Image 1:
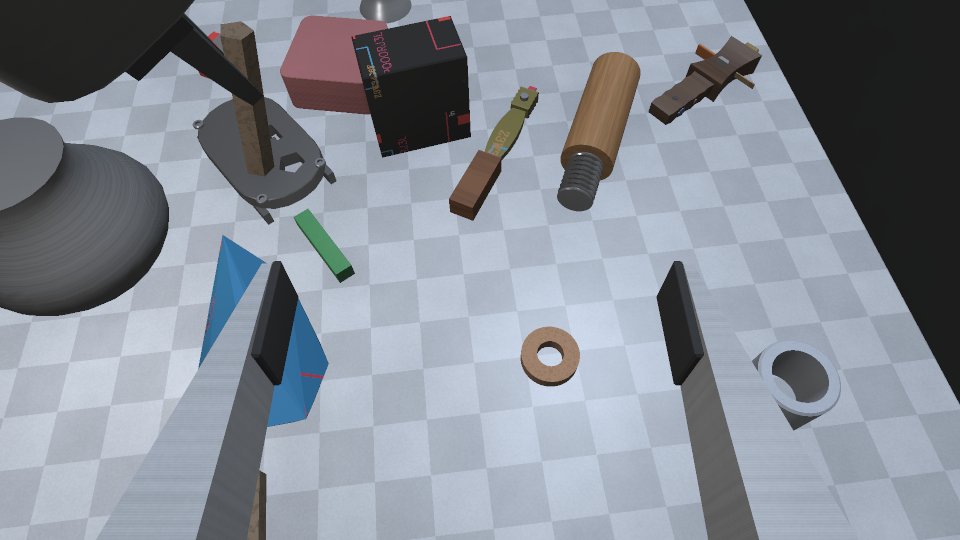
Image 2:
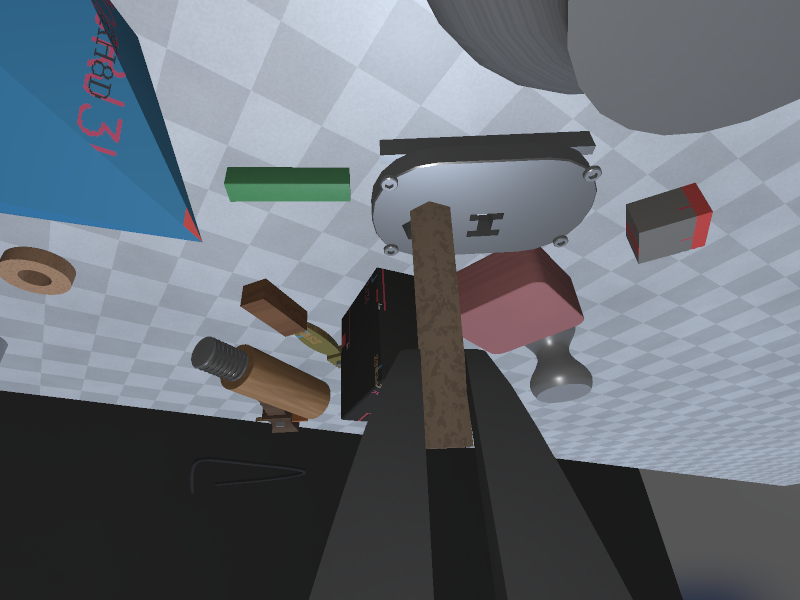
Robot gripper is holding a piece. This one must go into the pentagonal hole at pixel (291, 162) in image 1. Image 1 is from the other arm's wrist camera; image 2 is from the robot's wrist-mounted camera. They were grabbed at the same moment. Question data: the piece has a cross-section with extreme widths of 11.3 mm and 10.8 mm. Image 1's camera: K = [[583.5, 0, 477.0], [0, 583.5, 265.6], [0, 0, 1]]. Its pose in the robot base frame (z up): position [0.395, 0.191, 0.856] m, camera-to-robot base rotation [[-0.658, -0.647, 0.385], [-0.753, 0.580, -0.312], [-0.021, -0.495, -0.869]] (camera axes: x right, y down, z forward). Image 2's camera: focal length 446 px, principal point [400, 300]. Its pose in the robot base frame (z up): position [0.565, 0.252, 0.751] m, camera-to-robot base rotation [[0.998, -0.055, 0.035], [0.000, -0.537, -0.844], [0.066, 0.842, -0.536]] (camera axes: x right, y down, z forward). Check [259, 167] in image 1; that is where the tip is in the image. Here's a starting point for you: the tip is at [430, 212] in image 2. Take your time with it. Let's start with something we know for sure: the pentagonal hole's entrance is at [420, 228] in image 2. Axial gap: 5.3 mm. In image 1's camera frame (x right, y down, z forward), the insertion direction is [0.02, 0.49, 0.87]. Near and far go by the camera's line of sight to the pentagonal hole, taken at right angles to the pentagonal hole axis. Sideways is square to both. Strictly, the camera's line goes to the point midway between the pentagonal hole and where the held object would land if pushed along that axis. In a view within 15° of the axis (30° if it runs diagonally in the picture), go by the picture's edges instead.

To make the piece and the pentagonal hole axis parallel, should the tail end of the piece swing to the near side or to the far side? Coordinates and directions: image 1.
Near side
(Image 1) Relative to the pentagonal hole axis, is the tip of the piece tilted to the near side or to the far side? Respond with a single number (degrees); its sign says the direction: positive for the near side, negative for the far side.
+2
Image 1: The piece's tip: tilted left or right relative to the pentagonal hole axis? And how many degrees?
Left, 13°
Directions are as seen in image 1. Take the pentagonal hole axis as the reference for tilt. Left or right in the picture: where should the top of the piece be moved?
Left
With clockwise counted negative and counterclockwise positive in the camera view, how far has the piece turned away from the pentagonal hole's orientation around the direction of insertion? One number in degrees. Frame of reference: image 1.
+7°
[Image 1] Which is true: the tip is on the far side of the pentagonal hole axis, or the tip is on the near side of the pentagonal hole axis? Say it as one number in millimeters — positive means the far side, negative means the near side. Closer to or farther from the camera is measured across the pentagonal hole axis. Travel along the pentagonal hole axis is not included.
-1
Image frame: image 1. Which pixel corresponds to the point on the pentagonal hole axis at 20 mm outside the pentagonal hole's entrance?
[276, 130]
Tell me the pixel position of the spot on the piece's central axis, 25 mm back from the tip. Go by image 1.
[251, 120]
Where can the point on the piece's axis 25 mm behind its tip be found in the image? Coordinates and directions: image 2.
[436, 294]
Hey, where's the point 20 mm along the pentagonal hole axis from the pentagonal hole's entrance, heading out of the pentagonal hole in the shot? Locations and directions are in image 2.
[426, 280]
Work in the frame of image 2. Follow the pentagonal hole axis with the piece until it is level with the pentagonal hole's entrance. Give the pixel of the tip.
[428, 198]
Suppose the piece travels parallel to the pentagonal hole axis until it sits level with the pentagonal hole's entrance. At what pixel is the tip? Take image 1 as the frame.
[264, 175]
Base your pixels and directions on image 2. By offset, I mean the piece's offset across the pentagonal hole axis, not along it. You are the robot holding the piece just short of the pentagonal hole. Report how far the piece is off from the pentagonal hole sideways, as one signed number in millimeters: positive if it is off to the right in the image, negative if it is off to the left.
+4 mm
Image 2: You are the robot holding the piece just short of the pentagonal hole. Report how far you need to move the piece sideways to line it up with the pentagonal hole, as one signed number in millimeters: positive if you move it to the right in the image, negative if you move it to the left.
-4 mm
